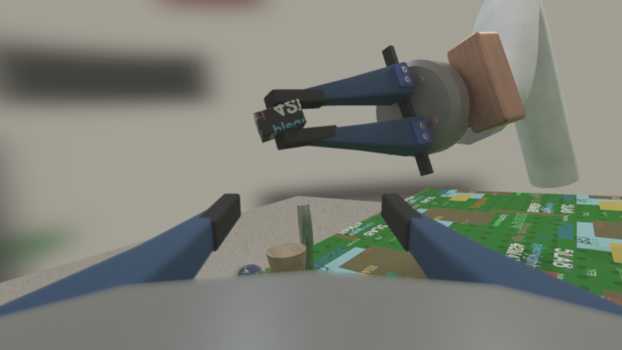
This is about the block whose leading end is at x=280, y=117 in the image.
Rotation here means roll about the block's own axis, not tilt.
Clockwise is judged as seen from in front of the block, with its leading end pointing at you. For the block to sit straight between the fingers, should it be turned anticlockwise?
No
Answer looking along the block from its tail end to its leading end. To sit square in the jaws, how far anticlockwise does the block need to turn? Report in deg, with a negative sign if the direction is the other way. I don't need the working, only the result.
+5
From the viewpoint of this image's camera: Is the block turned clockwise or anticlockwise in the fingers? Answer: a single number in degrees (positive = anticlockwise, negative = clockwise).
+5
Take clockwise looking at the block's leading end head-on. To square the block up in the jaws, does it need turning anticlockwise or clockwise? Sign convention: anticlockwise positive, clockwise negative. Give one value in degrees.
-5
